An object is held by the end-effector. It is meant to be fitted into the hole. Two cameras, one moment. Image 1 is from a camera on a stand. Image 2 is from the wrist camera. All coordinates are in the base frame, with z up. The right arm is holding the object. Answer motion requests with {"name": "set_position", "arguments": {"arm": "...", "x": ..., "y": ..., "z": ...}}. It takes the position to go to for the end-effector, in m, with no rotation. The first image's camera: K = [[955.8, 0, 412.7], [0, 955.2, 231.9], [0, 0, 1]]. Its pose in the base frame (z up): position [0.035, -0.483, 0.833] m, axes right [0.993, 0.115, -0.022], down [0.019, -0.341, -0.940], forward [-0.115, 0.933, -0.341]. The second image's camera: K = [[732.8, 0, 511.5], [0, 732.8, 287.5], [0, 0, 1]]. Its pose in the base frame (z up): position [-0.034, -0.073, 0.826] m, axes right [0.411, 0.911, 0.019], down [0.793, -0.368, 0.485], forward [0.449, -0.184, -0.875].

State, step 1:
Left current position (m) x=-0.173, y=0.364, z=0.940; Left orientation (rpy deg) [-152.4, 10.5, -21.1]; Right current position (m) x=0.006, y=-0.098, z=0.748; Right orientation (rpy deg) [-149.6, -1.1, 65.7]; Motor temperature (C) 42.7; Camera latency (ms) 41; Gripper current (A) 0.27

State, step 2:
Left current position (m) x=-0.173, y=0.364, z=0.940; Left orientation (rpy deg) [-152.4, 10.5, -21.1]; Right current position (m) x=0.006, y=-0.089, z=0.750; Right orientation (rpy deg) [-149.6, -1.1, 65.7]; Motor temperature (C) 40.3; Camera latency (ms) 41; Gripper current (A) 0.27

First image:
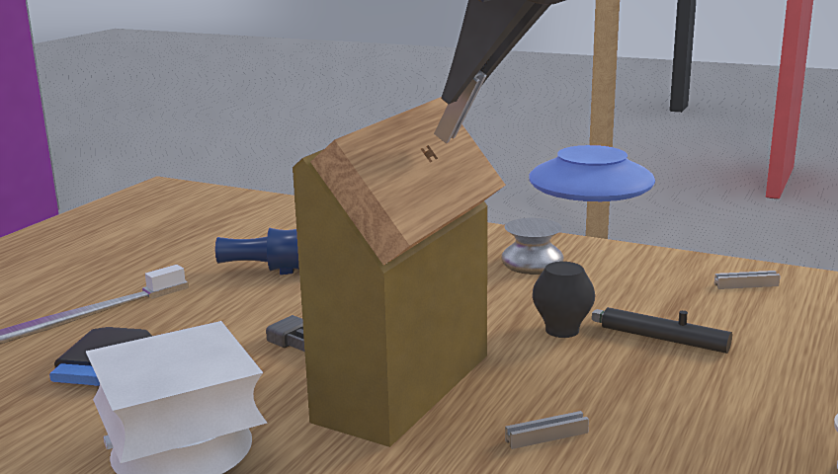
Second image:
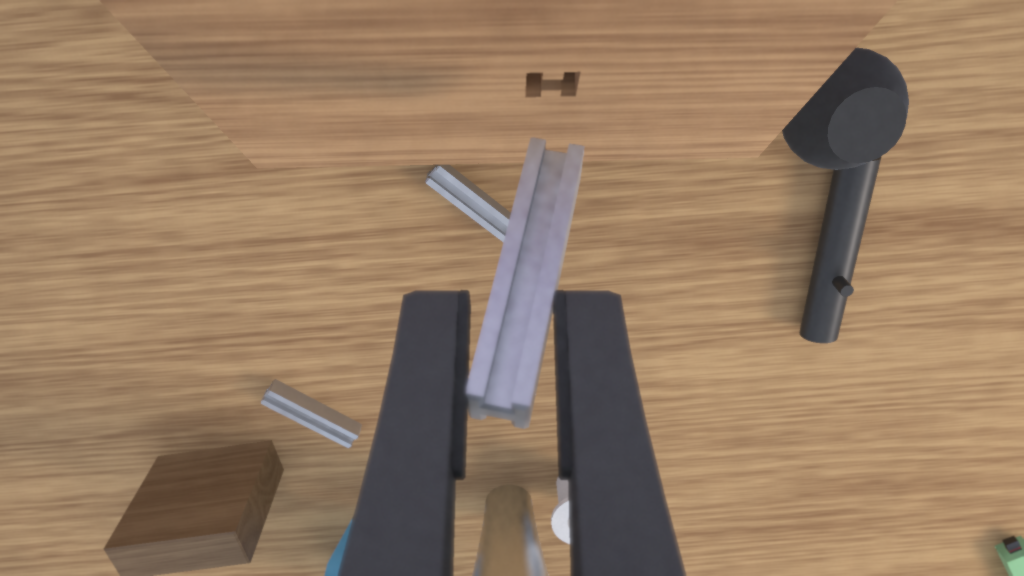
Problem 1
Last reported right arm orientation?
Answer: [-149.6, -1.1, 65.7]
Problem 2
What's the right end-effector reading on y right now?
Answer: -0.089 m
